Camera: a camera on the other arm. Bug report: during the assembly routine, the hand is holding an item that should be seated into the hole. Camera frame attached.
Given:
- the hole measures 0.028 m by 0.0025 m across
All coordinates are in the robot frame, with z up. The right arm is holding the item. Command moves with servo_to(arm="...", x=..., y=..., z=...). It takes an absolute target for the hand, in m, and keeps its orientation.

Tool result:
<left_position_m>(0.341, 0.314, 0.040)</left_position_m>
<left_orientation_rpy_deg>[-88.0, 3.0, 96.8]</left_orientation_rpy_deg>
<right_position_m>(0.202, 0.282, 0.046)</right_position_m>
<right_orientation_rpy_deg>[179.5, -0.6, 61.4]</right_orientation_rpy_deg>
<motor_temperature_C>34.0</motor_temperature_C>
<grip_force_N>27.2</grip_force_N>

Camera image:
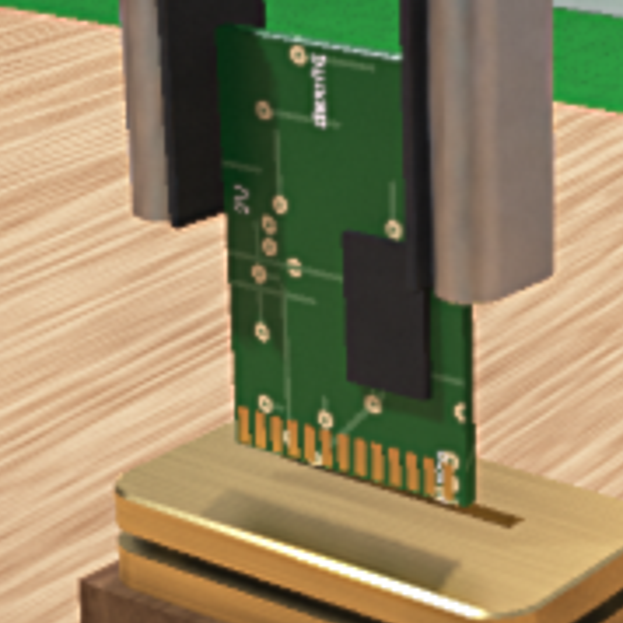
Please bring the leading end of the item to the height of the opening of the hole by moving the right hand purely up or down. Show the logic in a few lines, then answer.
Now at (0.202, 0.282, 0.046)
Move by (0.000, 0.000, -0.004)
x: 0.202 + 0.000 = 0.202
y: 0.282 + 0.000 = 0.282
z: 0.046 - 0.004 = 0.042
Answer: servo_to(arm="right", x=0.202, y=0.282, z=0.042)
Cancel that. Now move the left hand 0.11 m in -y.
servo_to(arm="left", x=0.341, y=0.204, z=0.040)
